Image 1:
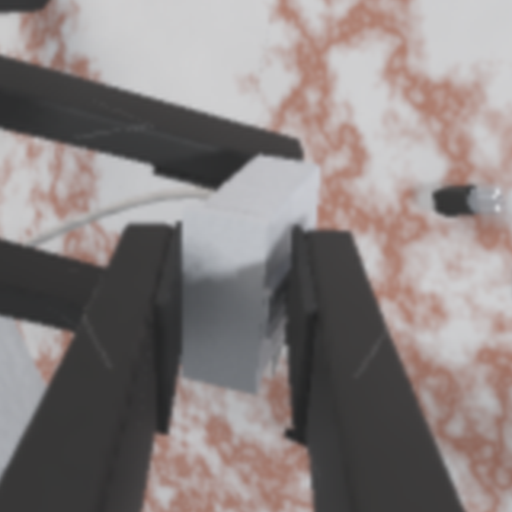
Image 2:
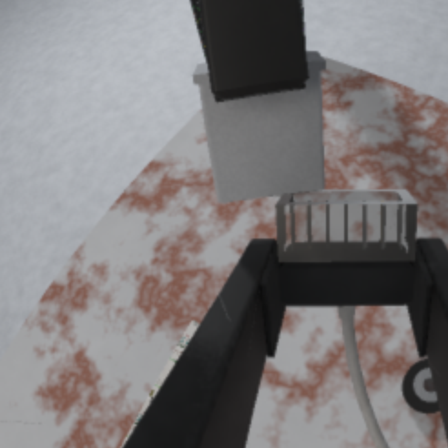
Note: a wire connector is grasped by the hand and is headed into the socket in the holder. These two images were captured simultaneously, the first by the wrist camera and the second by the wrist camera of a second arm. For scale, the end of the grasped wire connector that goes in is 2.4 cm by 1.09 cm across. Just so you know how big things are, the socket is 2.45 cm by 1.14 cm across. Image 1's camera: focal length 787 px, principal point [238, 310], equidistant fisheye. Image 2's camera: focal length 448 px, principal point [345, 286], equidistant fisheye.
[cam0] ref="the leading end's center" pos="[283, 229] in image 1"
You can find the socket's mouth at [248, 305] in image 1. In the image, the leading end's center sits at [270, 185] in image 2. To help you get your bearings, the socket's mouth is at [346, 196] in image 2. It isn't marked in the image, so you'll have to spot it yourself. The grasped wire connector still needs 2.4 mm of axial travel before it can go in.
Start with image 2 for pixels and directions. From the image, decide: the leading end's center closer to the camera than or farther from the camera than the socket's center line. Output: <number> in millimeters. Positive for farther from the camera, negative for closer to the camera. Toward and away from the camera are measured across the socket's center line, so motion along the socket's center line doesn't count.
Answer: 3.0
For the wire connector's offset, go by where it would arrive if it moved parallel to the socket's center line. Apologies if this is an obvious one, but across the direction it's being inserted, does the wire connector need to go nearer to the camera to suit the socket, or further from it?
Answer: nearer
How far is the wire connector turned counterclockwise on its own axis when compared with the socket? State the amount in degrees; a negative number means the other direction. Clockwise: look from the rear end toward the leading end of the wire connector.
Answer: 11.3
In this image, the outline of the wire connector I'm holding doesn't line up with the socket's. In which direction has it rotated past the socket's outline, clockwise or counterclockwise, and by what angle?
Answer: Counterclockwise, 11.3°.
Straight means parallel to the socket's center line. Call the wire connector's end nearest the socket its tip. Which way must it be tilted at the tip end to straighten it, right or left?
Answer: left
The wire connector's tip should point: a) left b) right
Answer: a
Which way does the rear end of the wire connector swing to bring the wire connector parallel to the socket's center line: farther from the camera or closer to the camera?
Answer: Farther
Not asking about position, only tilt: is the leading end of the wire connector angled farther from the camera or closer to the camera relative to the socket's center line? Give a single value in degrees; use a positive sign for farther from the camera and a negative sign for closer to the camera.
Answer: 17.6
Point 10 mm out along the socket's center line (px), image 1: [246, 337]
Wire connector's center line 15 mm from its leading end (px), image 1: [254, 264]
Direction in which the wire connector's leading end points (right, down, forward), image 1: [0.33, -0.44, 0.84]
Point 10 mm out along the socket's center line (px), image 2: [345, 151]
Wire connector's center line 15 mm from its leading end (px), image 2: [263, 124]
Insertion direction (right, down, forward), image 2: [0.01, 0.92, 0.39]
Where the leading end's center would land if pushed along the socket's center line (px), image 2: [270, 196]
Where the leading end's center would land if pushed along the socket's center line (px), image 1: [282, 222]
